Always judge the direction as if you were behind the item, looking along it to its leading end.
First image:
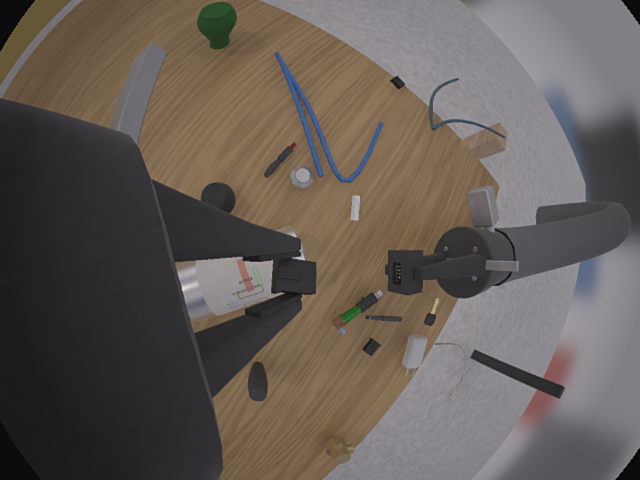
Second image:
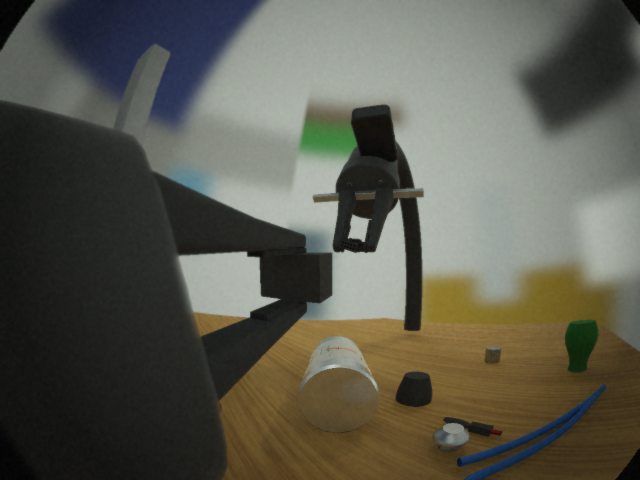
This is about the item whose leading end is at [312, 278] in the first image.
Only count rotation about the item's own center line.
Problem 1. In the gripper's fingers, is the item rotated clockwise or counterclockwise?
counterclockwise
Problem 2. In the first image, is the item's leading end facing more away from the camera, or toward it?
away
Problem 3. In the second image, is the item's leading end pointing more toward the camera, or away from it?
toward
